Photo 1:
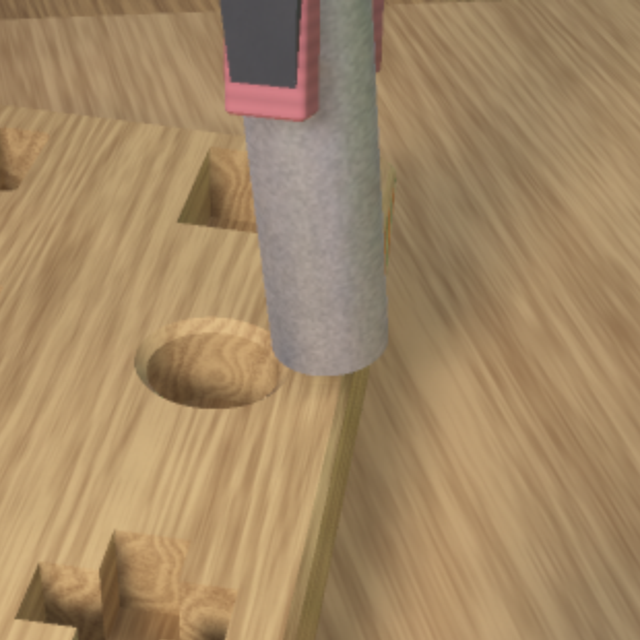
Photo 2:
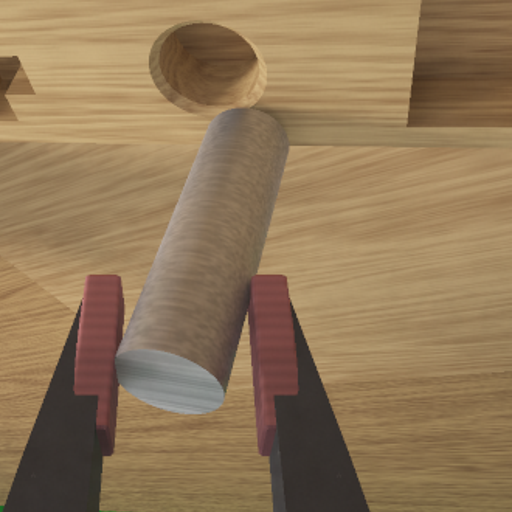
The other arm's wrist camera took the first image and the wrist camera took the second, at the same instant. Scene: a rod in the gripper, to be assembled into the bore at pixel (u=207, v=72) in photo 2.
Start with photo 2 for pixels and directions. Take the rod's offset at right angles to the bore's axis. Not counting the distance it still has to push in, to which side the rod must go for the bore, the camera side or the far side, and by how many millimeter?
To the camera side, 16.5 mm.
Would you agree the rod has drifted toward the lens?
No
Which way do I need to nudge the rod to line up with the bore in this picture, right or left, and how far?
Left, 13.3 mm
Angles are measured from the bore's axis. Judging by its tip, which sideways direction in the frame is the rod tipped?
Right
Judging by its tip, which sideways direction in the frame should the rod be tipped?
Left
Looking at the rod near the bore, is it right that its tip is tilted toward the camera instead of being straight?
No
